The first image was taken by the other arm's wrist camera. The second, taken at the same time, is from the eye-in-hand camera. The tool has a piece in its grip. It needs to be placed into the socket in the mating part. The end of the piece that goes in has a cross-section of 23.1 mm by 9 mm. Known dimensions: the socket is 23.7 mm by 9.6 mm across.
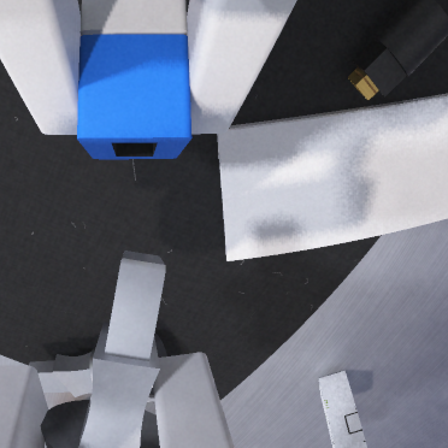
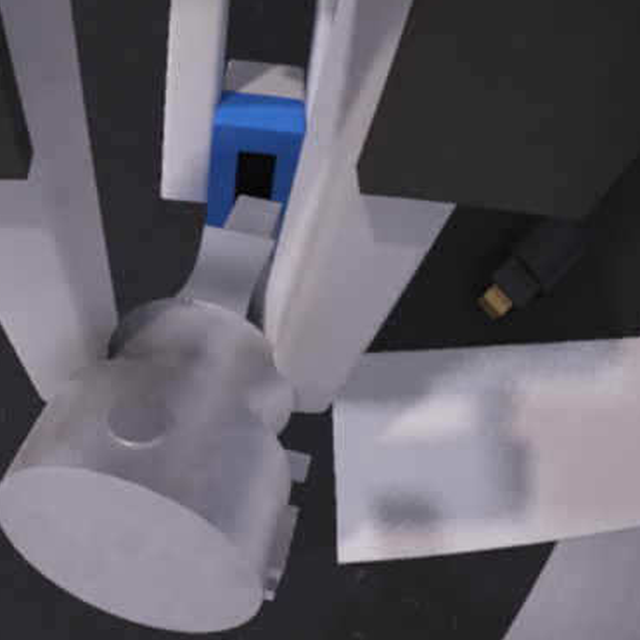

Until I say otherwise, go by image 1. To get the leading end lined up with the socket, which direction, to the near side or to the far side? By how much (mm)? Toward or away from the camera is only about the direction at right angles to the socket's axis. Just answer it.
3 mm to the far side

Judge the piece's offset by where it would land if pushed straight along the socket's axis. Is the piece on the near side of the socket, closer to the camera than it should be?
Yes

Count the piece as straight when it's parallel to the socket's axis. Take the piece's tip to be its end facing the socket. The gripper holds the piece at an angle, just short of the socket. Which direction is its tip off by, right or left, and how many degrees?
Right, 10.0 degrees

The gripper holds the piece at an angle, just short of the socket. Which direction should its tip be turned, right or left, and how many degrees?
Left, 10.0 degrees

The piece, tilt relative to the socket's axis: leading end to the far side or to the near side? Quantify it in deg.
1.3° to the far side
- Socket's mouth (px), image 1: [134, 150]
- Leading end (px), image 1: [142, 256]
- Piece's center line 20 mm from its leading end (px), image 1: [127, 340]
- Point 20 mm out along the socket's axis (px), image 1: [135, 235]
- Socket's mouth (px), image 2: [252, 193]
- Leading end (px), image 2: [256, 242]
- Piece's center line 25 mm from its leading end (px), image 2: [226, 313]
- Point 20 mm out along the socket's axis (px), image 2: [248, 239]
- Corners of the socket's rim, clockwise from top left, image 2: [237, 150], [277, 154], [266, 233], [230, 229]
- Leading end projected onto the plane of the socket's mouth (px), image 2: [260, 185]
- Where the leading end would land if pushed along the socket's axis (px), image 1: [142, 148]

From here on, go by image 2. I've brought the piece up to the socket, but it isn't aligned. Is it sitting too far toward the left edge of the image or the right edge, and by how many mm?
The right edge, 2 mm

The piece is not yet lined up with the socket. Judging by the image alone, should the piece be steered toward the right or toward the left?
Toward the left
